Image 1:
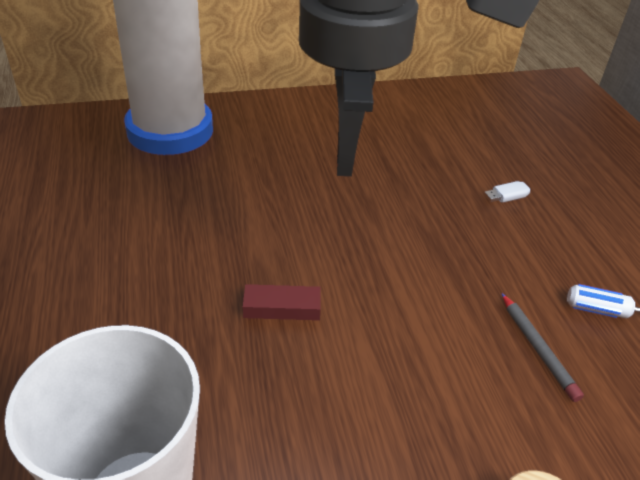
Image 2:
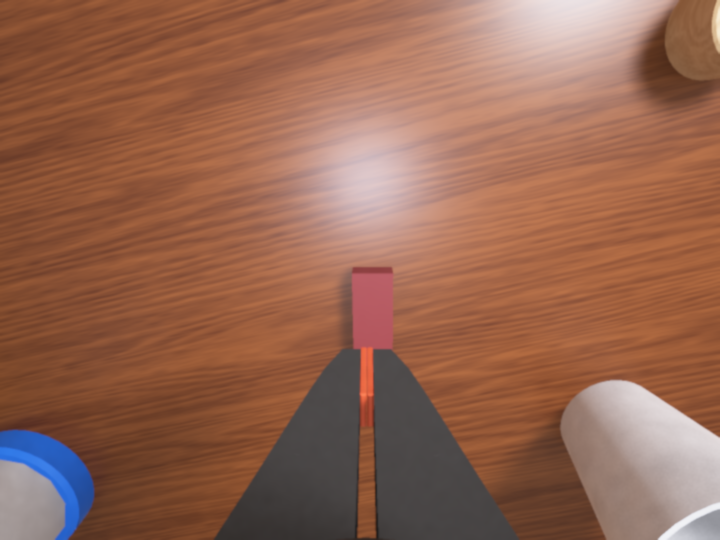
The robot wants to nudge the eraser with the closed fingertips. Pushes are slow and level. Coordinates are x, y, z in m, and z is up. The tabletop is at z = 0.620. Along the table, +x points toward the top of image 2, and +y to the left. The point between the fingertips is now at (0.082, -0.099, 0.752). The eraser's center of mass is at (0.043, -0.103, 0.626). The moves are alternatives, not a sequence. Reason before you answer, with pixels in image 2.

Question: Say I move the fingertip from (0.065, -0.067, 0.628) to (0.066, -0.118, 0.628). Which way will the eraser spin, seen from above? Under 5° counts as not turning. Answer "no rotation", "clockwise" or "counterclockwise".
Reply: Center of mass: (372, 316)
Path: (311, 282) to (397, 281)
Looking along the push, its line passes 0.023 m left of the center of mass.
Pushing on the left turns it clockwise.
Answer: clockwise

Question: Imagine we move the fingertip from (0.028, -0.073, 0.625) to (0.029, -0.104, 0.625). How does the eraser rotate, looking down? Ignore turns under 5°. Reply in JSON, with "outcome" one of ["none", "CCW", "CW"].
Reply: Center of mass: (372, 316)
Path: (323, 336) to (374, 336)
Looking along the push, its line passes 0.014 m right of the center of mass.
Pushing on the right turns it counterclockwise.
Answer: {"outcome": "CCW"}

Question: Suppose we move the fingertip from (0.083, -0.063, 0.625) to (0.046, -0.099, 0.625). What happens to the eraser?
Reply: Center of mass: (372, 316)
Path: (305, 252) to (366, 311)
Looking along the push, its line passes 0.001 m right of the center of mass.
The fingertip meets that side 47° from head-on, so it slides along it, and the force ends up left of the center of mass.
That turns it clockwise.
Answer: It slides, and turns clockwise by about 20° (seen from above).

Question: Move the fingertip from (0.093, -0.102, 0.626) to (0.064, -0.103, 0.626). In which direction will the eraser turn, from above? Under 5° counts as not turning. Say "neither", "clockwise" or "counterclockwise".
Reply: Center of mass: (372, 316)
Path: (372, 235) to (372, 283)
The line of the push goes through the center of mass.
That leaves almost no lever to turn it.
Answer: neither
